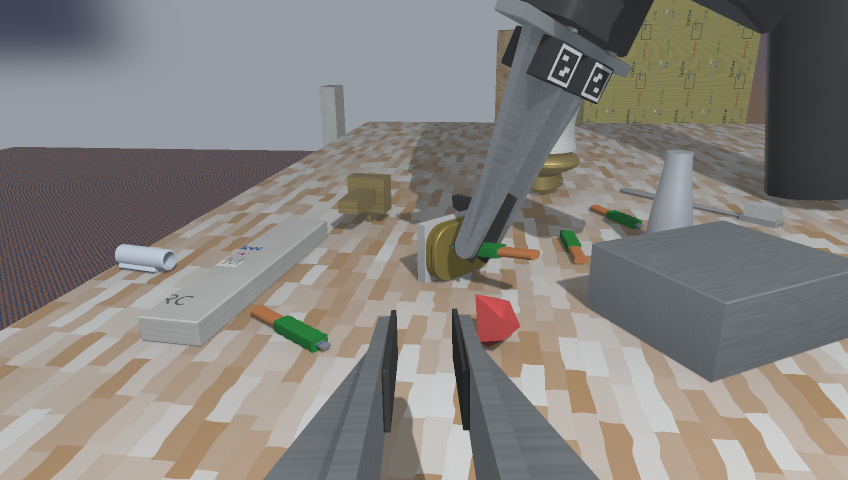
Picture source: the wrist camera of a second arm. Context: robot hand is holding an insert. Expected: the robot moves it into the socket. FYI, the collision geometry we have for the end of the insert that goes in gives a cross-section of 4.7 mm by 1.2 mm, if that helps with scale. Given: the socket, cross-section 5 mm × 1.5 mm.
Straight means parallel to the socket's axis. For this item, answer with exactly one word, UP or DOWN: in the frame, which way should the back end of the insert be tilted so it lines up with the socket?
DOWN
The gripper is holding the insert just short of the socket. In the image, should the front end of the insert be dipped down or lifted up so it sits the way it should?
up
